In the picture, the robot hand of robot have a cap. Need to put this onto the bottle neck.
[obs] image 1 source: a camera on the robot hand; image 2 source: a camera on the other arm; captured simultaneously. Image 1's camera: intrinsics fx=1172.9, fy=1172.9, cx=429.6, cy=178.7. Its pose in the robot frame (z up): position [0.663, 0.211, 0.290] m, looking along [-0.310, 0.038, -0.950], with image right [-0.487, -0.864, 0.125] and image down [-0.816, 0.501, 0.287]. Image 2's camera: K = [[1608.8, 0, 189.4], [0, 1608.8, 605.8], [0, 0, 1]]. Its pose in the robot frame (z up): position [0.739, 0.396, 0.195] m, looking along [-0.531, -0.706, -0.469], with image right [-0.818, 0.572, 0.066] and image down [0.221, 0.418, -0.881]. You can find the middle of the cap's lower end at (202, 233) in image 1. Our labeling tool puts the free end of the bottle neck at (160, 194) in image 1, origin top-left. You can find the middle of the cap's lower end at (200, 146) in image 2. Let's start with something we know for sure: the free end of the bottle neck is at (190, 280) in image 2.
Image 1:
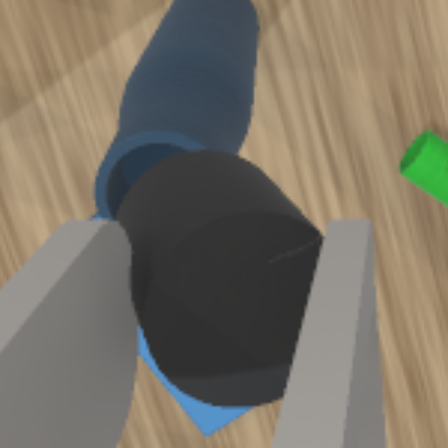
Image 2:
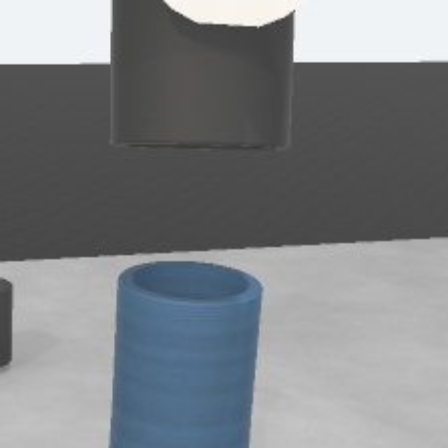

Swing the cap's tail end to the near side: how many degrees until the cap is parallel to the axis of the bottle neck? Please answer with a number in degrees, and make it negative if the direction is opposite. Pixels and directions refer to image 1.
-5
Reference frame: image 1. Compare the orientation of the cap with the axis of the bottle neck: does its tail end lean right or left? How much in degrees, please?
13° right
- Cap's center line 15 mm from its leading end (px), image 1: (227, 274)
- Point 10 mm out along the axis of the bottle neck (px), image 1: (153, 218)
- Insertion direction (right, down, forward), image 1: [-0.12, -0.29, 0.95]
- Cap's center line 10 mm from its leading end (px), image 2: (202, 56)
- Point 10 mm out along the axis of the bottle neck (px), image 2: (196, 195)
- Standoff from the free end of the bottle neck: 14 mm
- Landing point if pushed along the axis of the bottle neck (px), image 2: (191, 265)
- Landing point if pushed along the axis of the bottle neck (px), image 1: (208, 198)
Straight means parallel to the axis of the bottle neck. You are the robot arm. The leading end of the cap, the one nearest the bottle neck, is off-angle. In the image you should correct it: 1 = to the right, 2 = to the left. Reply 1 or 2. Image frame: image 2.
2
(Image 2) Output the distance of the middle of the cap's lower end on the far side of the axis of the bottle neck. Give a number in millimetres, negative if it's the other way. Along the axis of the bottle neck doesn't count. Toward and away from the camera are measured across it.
6
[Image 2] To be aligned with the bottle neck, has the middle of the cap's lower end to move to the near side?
Yes
